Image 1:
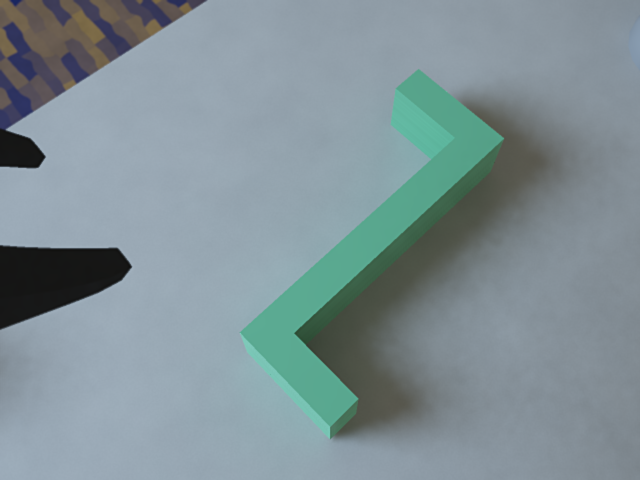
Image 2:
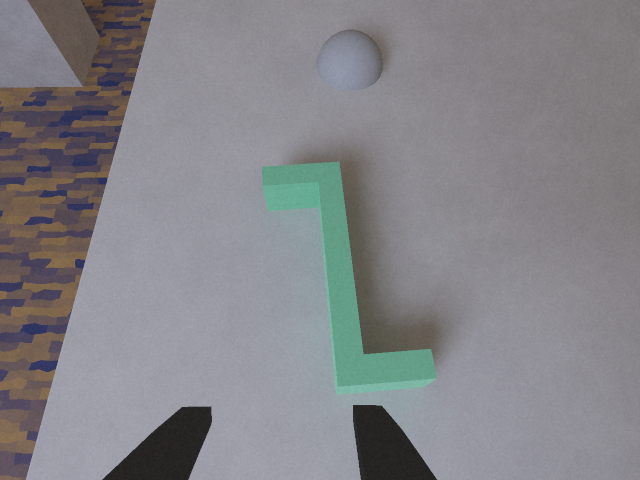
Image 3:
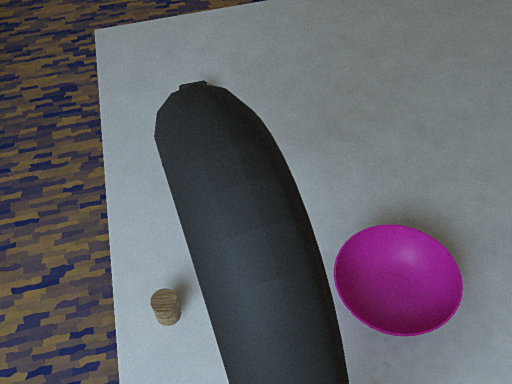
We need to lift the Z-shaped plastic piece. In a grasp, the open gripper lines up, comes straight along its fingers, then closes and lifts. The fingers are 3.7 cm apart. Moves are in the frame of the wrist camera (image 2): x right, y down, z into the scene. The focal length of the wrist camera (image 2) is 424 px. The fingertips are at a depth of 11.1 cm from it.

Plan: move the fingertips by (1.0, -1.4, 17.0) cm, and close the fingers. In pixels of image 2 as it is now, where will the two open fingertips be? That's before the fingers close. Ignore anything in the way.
(292, 286) and (348, 286)

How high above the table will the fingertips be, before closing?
1.7 cm

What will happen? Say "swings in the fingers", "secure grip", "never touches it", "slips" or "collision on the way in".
collision on the way in

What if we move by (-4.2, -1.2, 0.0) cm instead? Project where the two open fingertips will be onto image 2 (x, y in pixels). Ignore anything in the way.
(52, 368) and (193, 367)
